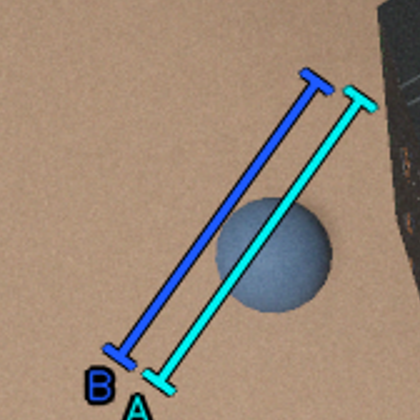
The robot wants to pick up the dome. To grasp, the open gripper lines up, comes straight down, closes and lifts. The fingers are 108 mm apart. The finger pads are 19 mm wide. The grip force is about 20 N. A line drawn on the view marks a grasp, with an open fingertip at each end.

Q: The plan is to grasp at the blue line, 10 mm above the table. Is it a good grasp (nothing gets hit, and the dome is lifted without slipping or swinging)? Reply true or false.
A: false
